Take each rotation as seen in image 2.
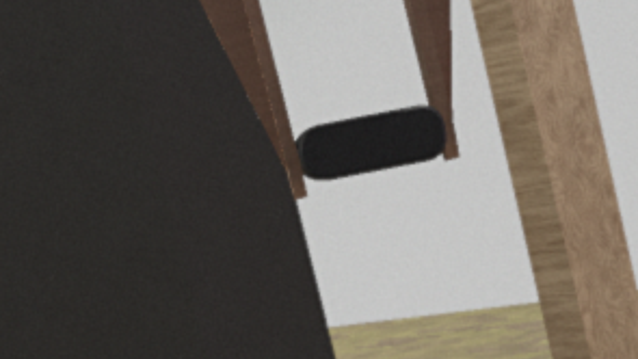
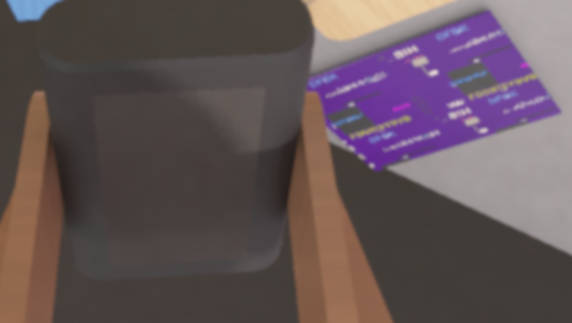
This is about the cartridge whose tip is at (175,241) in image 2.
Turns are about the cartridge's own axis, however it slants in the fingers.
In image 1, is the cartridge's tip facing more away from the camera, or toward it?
Toward
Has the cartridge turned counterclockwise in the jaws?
Yes
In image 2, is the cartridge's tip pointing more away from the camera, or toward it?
Away
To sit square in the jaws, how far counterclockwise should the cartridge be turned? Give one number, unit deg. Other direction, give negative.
-4
